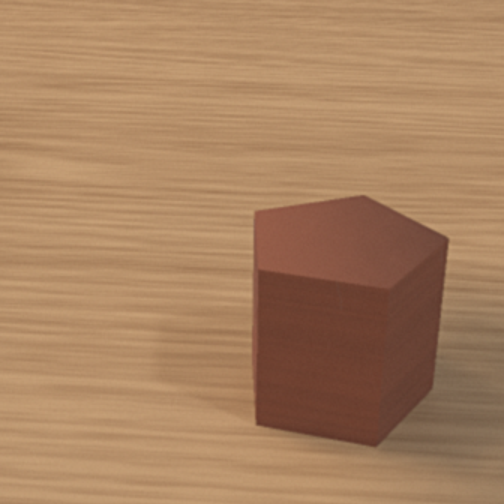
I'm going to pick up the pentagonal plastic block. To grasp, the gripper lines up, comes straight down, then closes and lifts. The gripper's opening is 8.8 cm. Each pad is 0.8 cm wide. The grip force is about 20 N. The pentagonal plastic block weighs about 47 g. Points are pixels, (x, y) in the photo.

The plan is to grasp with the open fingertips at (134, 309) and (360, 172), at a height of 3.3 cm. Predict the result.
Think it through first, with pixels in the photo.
Way in: clear.
The fingers overlap it by 0.8 cm from their tips.
They only catch its edge, so the first finger pushes it aside.
Answer: A finger catches its edge, and pushes it aside.
